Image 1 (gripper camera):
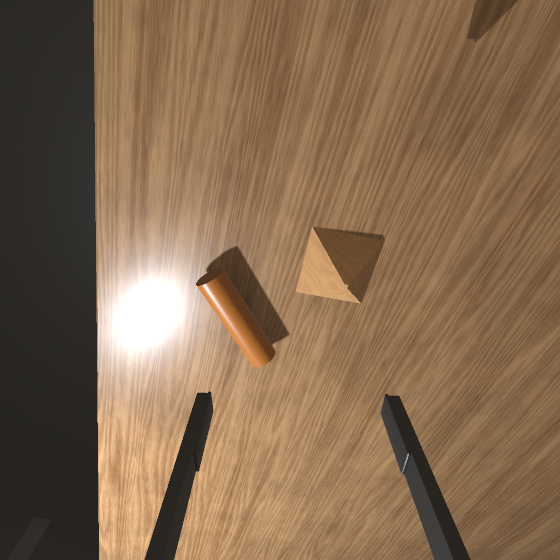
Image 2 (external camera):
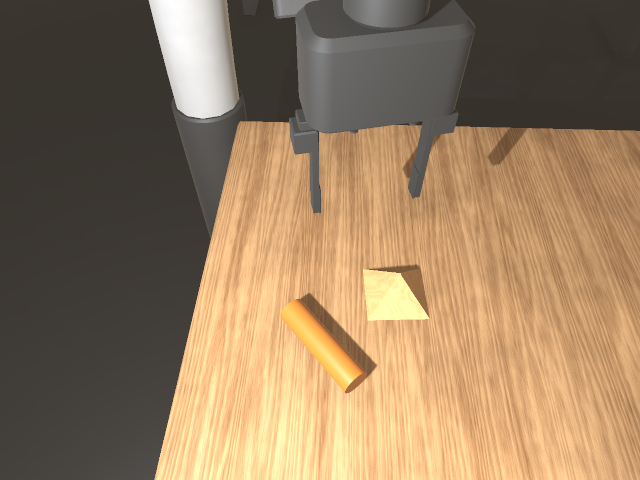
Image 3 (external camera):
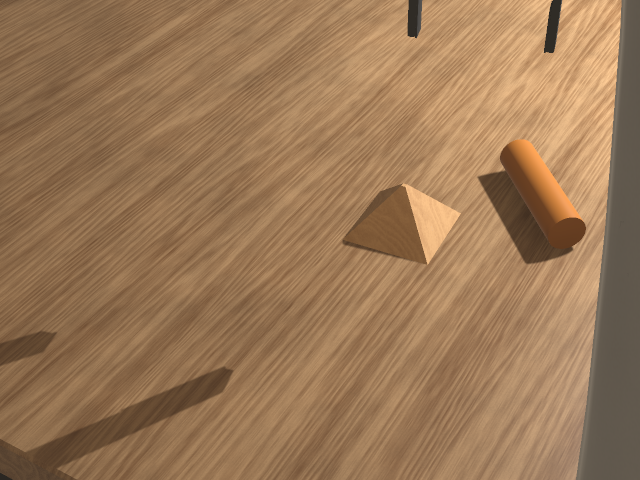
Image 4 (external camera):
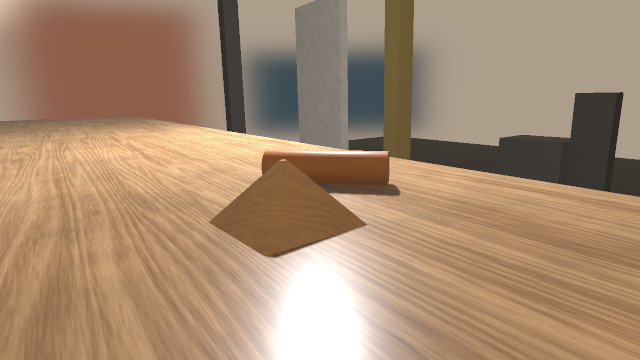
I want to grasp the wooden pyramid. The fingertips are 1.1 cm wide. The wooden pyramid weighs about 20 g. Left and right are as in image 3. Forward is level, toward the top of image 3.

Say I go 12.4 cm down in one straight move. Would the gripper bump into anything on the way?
Yes.
